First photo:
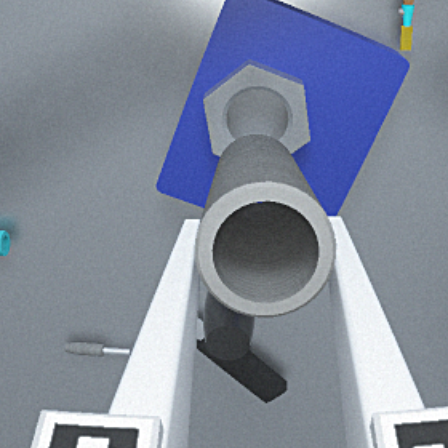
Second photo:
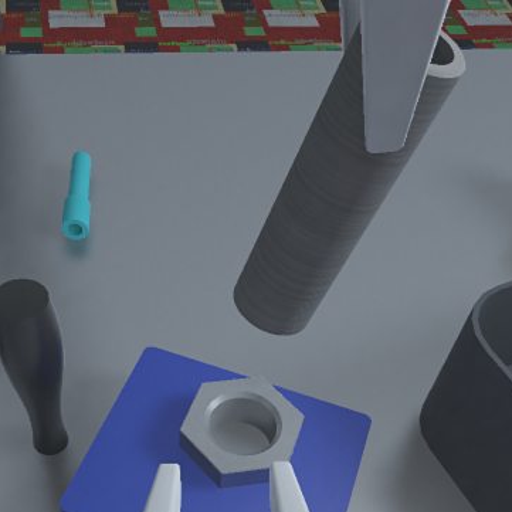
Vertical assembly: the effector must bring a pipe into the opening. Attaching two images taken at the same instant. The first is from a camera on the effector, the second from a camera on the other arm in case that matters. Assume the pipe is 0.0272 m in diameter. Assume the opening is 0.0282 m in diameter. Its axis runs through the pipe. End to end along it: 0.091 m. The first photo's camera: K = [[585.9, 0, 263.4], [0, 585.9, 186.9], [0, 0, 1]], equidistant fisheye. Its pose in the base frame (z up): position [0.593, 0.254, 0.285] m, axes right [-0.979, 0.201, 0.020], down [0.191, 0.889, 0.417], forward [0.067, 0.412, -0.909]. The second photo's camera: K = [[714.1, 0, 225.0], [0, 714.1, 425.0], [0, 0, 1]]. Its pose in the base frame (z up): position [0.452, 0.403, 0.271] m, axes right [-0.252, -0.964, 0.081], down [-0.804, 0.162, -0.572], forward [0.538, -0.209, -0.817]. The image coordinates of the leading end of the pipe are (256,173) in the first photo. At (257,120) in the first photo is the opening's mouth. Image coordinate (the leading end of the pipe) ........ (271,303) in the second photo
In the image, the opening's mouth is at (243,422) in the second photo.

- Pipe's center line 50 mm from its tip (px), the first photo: (260,205)
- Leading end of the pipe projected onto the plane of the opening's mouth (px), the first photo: (255,114)
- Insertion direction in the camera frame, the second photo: [-0.08, 0.57, 0.82]
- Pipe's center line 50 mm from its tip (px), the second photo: (337,182)
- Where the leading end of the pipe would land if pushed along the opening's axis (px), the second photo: (249,420)
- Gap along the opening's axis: 67.0 mm

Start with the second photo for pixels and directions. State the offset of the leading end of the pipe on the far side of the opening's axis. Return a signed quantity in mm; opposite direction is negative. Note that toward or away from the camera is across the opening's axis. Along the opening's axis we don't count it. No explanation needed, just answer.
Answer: 1.6

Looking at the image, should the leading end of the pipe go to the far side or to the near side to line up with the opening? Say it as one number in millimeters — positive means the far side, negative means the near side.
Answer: -1.6

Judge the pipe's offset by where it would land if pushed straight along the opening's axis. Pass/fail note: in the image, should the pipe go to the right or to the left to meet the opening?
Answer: To the left

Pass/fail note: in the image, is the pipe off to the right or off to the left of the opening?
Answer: Off to the right

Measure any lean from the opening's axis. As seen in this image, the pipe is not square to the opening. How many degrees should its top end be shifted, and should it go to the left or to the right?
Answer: 14 degrees, to the left

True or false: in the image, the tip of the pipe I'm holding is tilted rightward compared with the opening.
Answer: False
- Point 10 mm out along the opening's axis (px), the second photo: (245,407)

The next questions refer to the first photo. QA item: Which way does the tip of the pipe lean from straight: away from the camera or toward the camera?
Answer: The tip leans 14° away from the camera.

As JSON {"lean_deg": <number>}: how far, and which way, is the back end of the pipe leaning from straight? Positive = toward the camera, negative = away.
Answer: {"lean_deg": 14}
